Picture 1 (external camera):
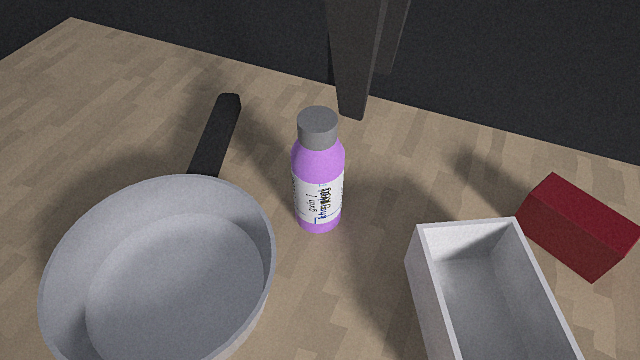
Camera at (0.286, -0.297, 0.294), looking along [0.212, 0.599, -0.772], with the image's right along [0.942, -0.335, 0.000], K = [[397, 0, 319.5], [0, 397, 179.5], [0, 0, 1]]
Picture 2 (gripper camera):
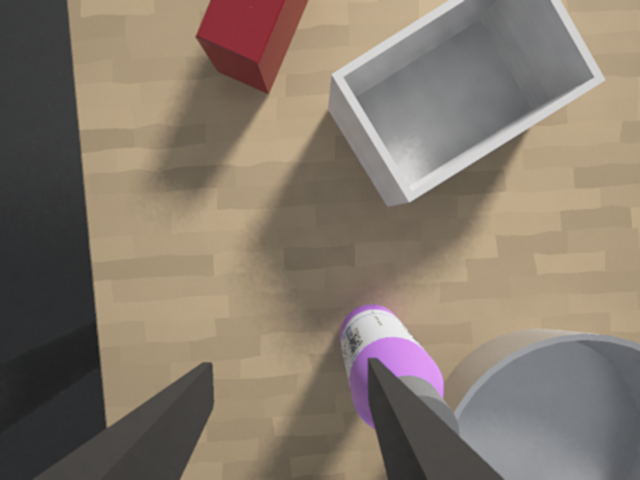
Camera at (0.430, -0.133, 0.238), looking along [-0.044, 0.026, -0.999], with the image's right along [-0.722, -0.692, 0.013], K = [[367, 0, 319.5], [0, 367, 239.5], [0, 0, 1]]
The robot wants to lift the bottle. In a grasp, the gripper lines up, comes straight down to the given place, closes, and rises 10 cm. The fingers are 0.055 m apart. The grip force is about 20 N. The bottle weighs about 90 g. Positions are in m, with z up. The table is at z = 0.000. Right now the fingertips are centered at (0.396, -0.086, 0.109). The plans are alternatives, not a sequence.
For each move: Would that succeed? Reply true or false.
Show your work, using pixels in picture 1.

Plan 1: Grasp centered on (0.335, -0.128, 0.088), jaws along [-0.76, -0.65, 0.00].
Open fingertips: (282, 201) and (324, 147)
Their height above the table: 0.088 m
Way in: a finger hits the bottle at (316, 119).
Answer: false

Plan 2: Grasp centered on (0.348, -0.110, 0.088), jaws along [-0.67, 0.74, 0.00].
Open fingertips: (282, 138) and (349, 165)
Their height above the table: 0.088 m
Way in: clear.
The fingers overlap it by 0.025 m from their tips.
Width at the pads: 0.033 m
Once gripped, the pads press on it about 25° from head-on.
Weight: about 90 g
Center of mass: (317, 178), 0.007 m horizontally from the middle of where it's gripped
The pads can hold that.
Answer: true

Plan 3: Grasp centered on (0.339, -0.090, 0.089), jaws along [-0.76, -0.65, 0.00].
Open fingertips: (273, 158) and (313, 113)
Their height above the table: 0.089 m
Way in: clear.
The fingers overlap it by 0.024 m from their tips.
They meet a corner or a slope.
That's too steep for friction to hold.
Answer: false

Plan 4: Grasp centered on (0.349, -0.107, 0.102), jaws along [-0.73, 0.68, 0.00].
Open fingertips: (279, 122) and (351, 144)
Their height above the table: 0.102 m
Way in: clear.
The fingers overlap it by 0.011 m from their tips.
Width at the pads: 0.027 m
Once gripped, the pads press on it head-on.
Weight: about 90 g
Center of mass: (317, 178), 0.003 m horizontally from the middle of where it's gripped
The pads can hold that.
Answer: true

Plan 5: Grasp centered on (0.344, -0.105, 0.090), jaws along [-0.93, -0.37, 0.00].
Open fingertips: (276, 164) and (335, 128)
Their height above the table: 0.090 m
Way in: clear.
The fingers overlap it by 0.023 m from their tips.
Width at the pads: 0.032 m
Once gripped, the pads press on it about 15° from head-on.
Weight: about 90 g
Center of mass: (317, 178), 0.003 m horizontally from the middle of where it's gripped
The pads can hold that.
Answer: true

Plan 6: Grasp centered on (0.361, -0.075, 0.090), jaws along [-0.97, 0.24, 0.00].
Open fingertips: (280, 115) and (351, 110)
Their height above the table: 0.090 m
Way in: clear.
Between the pads: nothing. They close 0.008 m to the side of it.
Answer: false
